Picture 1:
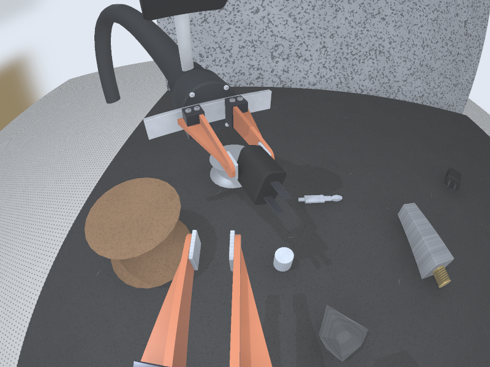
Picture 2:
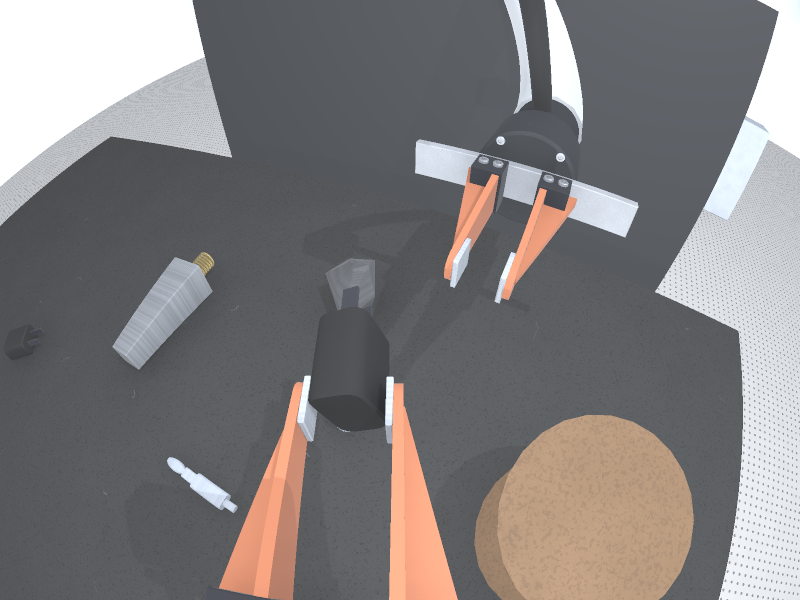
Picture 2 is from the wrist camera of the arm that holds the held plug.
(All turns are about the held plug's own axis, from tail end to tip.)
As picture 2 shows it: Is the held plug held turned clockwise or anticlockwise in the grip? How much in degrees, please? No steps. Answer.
19° anticlockwise
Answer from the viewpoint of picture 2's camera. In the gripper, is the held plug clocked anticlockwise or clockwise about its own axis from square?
Anticlockwise
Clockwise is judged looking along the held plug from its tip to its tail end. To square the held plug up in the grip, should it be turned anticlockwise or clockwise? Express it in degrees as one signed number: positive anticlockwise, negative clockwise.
+19
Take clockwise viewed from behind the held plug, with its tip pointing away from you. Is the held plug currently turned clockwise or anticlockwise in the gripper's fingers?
Anticlockwise
